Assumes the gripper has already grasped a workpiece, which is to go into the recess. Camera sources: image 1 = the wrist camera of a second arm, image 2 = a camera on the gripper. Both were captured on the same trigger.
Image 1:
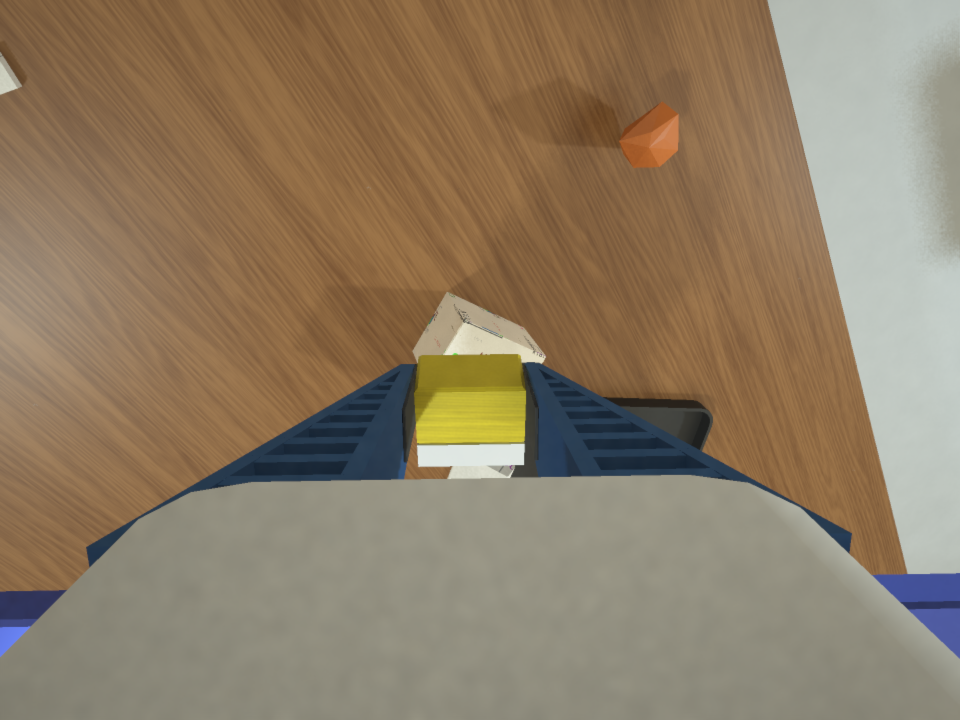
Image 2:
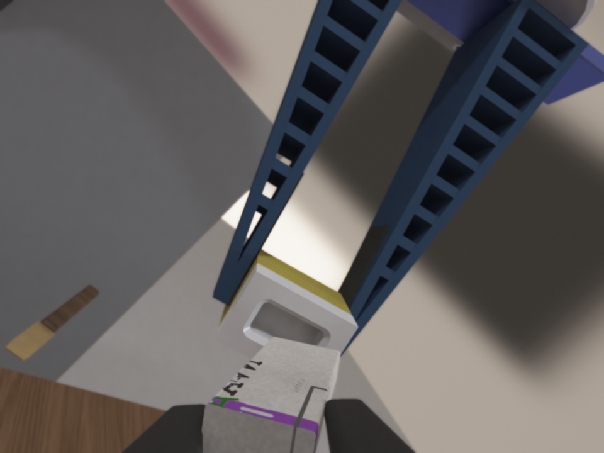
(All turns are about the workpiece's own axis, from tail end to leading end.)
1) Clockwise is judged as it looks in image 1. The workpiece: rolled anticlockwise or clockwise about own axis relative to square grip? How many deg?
anticlockwise, 10°
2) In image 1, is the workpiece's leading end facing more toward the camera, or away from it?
toward
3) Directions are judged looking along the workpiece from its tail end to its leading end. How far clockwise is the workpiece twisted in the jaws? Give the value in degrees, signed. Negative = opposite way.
10
